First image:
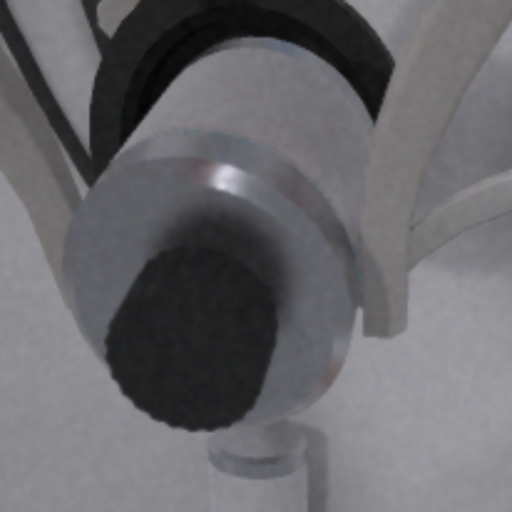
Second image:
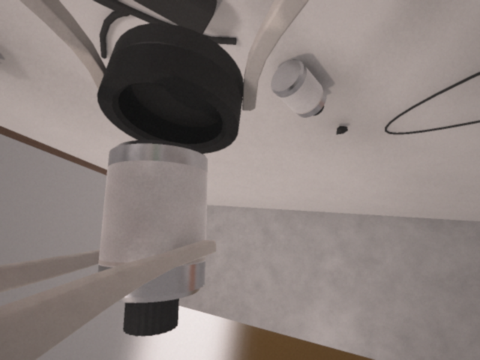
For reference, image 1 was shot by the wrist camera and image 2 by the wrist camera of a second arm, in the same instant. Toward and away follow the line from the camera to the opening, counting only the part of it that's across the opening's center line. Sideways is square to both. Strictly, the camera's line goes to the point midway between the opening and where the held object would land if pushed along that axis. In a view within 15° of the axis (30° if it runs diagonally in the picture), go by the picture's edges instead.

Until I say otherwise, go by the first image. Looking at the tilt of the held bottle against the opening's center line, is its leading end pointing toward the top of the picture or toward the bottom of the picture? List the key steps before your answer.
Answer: Leading end at [274, 161]
50 mm back along its center line: [209, 309]
If it were straight, that would be at [222, 227]
The difference has a component of 84.9 px toward the bottom of the picture
At about 8.38 px/mm, that's 84.9 / 8.38 = 10.1 mm
Its back end leans asin(10.1 / 50) = 12° that way, so its leading end points toward the top of the picture
Answer: up

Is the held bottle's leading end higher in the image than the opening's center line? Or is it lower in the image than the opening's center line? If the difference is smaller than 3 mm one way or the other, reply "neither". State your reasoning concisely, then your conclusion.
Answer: Leading end at [274, 161], opening at [255, 166]
Gap along the axis ≈ 19.7 mm
Pushed straight in, it lands at [287, 144]
Its miss has a component of 21.9 px toward the top of the picture
Scale that way ≈ 5.98 px/mm
Offset = 21.9 / 5.98 = 3.7 mm
Answer: higher

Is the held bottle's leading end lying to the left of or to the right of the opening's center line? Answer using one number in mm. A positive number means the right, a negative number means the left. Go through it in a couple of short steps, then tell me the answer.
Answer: Leading end at [274, 161], opening at [255, 166]
Gap along the axis ≈ 19.7 mm
Pushed straight in, it lands at [287, 144]
Its miss has a component of 34.1 px to the right
Scale that way ≈ 5.33 px/mm
Offset = 34.1 / 5.33 = 6.4 mm
Answer: 6.4

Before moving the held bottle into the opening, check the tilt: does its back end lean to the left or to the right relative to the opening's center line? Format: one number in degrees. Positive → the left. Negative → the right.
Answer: 4
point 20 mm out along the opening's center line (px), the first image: [238, 185]
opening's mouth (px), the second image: [171, 122]
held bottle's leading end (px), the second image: [161, 153]
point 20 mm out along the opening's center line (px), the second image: [162, 162]
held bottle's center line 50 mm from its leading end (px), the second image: [153, 285]
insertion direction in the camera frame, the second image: [0.11, -0.93, 0.36]
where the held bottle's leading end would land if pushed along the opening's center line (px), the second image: [171, 112]
